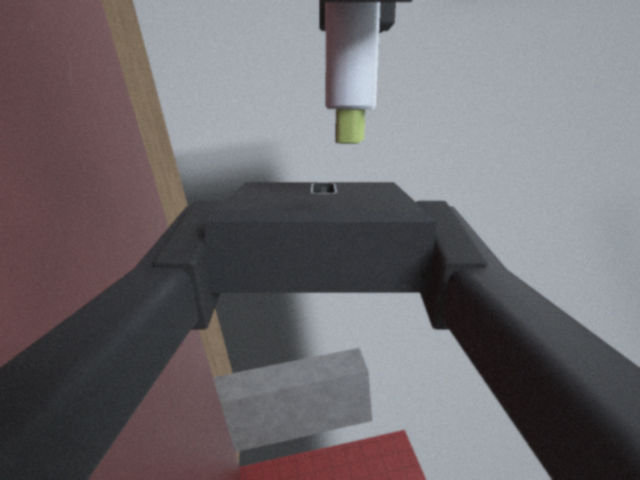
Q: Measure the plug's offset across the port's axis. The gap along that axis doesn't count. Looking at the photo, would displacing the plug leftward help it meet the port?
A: Yes
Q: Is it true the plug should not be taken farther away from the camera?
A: No
